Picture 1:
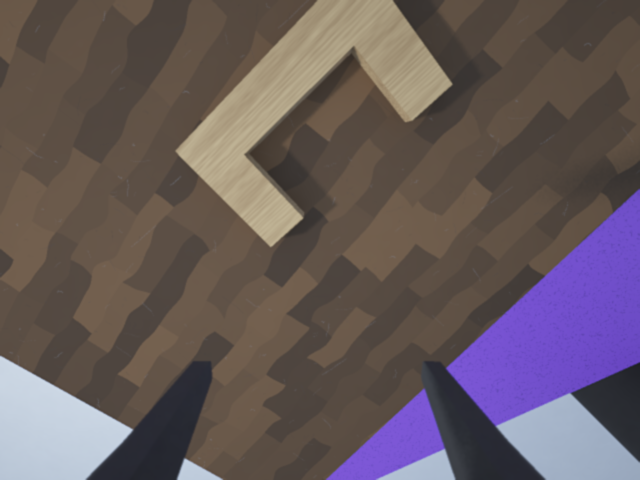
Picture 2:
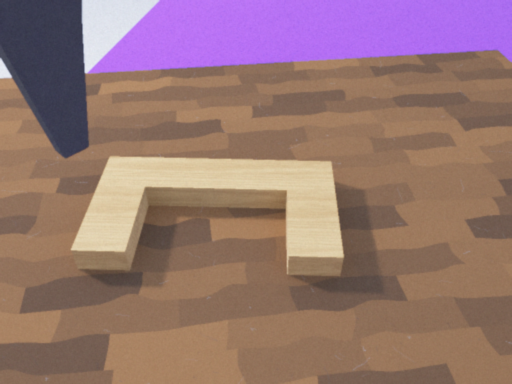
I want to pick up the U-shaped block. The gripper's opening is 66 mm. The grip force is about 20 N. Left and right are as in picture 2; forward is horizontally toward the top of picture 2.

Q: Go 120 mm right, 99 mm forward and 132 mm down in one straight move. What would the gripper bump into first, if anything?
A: The U-shaped block
